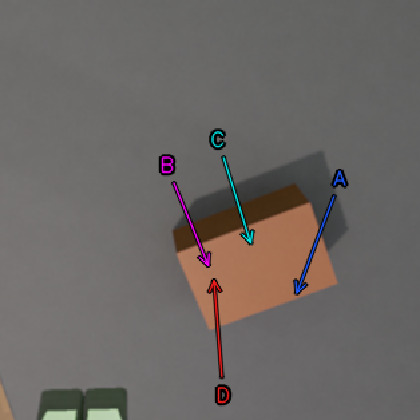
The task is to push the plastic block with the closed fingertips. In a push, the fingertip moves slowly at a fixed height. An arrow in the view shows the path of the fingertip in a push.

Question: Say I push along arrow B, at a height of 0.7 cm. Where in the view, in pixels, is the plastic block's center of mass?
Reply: (252, 256)

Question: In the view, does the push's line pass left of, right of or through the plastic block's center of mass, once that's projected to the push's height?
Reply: Left of it

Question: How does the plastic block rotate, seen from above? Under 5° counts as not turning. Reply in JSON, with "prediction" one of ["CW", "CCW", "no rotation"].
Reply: {"prediction": "CCW"}
